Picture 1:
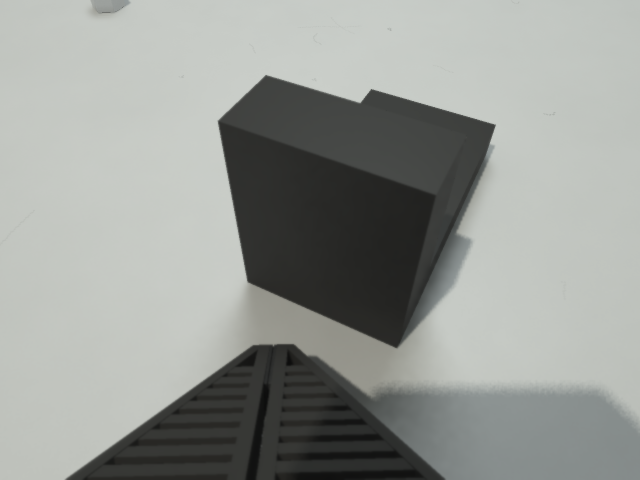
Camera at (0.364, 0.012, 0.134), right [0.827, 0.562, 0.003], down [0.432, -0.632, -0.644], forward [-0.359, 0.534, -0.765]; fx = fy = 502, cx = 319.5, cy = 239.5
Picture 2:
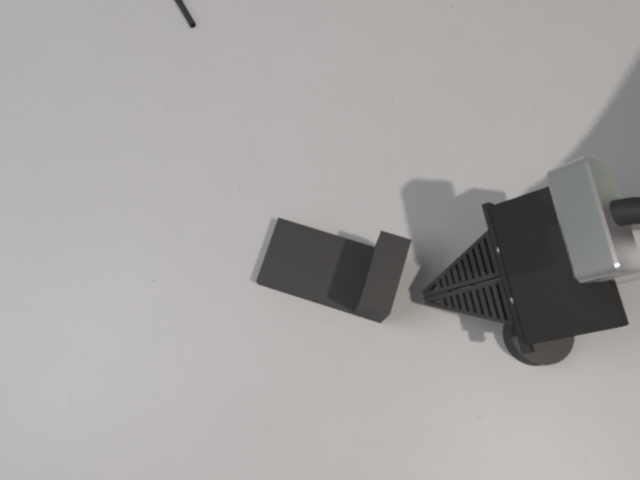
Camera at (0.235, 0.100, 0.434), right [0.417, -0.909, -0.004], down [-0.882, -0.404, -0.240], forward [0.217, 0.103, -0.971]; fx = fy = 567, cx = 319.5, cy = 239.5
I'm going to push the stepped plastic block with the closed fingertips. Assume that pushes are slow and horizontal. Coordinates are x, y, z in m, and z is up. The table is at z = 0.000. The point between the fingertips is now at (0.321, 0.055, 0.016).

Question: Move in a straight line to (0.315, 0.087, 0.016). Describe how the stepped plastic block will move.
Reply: It slides along with almost no turn.
